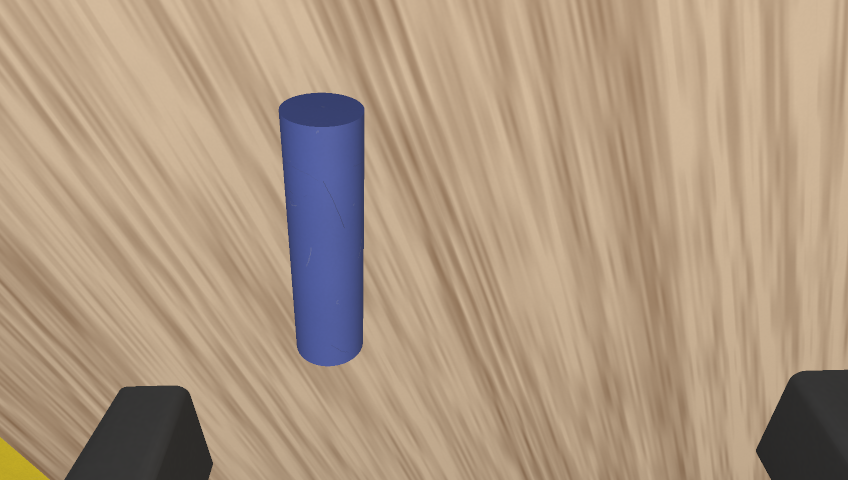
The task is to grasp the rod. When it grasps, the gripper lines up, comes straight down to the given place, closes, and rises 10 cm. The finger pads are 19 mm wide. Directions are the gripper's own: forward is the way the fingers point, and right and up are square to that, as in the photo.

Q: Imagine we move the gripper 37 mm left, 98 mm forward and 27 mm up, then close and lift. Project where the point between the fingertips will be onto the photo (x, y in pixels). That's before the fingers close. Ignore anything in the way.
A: [303, 35]

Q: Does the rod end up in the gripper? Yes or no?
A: No
